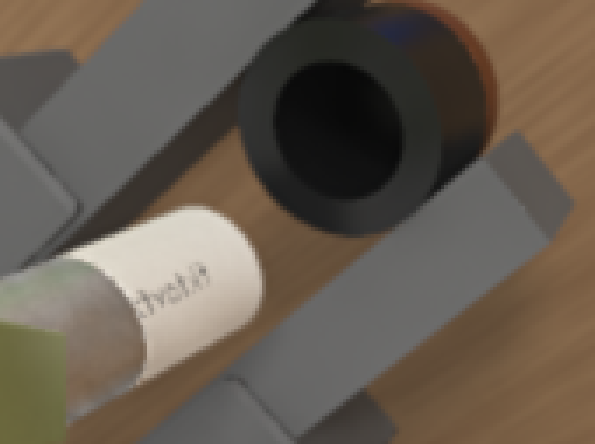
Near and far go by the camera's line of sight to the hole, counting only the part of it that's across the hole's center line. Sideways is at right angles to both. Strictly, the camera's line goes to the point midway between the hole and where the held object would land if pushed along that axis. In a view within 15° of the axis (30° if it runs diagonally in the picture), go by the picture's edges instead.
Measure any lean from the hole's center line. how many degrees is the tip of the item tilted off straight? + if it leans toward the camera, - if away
+9°
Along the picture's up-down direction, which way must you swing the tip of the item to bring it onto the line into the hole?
Upward
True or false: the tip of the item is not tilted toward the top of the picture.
True
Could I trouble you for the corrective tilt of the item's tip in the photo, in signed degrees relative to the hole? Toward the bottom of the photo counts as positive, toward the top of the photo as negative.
-4°
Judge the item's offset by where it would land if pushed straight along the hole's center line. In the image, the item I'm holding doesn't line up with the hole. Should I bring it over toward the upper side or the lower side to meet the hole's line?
upper
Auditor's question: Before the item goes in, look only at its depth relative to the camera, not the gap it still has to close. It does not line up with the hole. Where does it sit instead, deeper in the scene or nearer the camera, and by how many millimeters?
Deeper in the scene, 17 mm
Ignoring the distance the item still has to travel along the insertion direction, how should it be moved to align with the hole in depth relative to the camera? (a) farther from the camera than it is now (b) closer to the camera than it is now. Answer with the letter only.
b
